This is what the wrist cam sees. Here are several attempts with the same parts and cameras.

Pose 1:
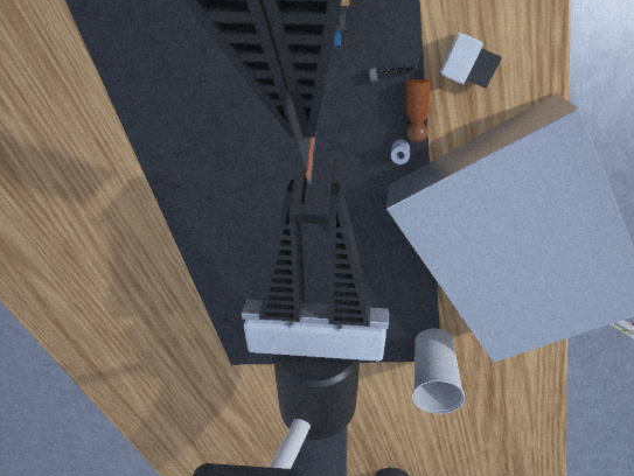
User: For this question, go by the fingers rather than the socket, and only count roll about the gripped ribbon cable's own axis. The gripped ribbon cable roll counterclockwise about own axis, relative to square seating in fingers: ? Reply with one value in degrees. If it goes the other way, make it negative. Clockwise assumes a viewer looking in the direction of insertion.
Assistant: 0
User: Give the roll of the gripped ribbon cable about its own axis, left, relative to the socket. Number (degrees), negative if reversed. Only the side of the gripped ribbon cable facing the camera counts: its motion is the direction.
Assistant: -1
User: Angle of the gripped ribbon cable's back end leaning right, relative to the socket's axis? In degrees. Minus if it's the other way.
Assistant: -1
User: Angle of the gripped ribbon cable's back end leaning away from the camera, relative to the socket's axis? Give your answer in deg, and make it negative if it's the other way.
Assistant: +4
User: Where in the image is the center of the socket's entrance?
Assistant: (305, 178)
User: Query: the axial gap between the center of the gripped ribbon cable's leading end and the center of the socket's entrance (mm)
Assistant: 22.3

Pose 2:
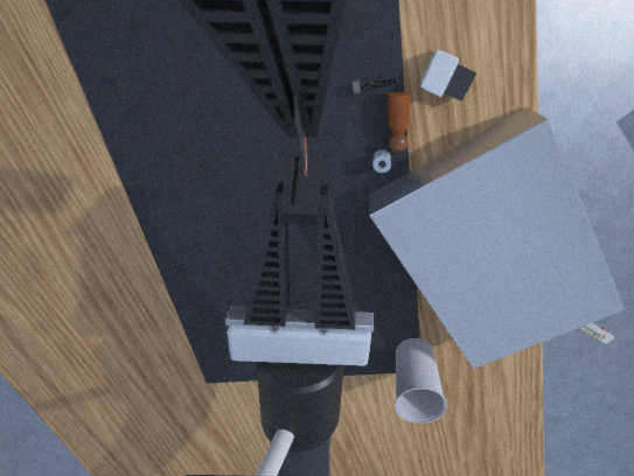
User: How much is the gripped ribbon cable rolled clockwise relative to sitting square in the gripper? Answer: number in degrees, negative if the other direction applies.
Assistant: -5
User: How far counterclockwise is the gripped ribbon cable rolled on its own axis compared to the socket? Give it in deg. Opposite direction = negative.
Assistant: +6
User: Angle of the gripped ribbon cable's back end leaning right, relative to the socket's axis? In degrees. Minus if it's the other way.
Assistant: -2
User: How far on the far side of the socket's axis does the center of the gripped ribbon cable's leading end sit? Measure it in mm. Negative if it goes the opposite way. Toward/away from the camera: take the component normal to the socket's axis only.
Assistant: +0.9
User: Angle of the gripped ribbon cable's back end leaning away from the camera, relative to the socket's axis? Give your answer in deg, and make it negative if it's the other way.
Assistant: -10
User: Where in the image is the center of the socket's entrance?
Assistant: (294, 179)
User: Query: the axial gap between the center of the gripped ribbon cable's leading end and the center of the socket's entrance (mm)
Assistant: 28.7

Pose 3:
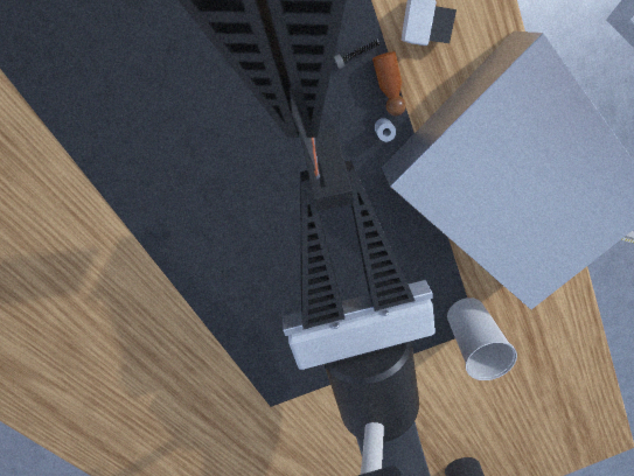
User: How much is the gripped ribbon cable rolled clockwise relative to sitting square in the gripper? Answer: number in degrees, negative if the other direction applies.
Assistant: -10
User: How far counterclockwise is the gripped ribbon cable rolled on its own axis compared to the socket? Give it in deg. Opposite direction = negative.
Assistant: -6
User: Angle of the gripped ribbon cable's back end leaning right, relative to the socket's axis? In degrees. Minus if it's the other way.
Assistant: -3
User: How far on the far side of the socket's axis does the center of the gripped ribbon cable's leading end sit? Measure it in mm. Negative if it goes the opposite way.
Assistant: -2.3
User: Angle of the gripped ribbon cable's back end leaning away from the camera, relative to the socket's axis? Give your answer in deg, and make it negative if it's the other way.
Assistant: -5
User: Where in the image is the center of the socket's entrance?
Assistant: (317, 162)
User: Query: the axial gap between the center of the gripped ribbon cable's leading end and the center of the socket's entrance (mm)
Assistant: 13.8

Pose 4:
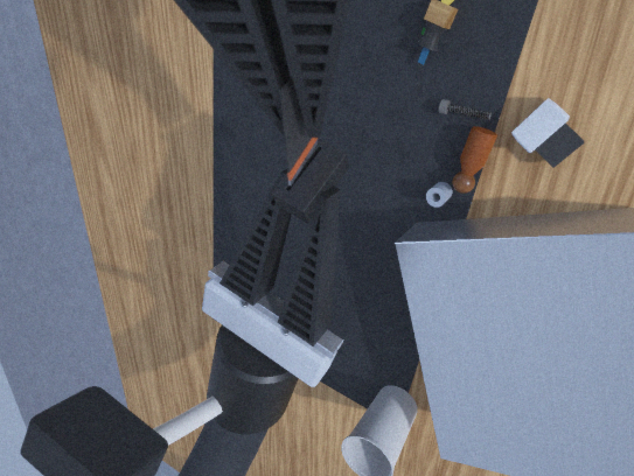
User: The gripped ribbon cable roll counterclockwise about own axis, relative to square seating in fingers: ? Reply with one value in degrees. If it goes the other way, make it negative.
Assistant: -20
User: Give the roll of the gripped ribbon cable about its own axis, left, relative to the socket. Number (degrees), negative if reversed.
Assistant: -9
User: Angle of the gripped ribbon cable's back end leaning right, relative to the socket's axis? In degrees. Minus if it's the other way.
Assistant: +9
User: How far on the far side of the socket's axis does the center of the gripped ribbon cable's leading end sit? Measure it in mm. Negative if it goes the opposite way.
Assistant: -3.5
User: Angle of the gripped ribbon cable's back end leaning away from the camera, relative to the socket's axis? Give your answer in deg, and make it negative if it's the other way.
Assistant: +6
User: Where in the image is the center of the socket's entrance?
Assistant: (304, 167)
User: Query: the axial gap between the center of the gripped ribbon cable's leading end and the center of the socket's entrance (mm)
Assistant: 9.5

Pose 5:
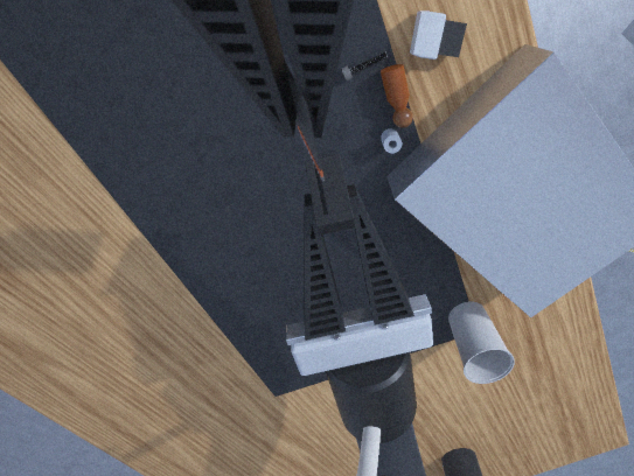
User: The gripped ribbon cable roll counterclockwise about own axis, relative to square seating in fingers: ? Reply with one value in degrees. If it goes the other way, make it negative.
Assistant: +27
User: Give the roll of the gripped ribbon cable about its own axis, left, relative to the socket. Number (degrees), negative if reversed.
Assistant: -13
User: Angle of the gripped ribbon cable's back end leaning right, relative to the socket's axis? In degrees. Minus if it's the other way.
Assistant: +2
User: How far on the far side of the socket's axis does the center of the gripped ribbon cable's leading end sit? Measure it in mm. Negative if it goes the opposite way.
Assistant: +7.3
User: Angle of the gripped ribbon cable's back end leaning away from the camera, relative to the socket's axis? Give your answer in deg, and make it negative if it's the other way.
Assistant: +3
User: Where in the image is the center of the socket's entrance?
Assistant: (320, 188)
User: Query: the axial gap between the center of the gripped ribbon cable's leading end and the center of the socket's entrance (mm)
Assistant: 22.2
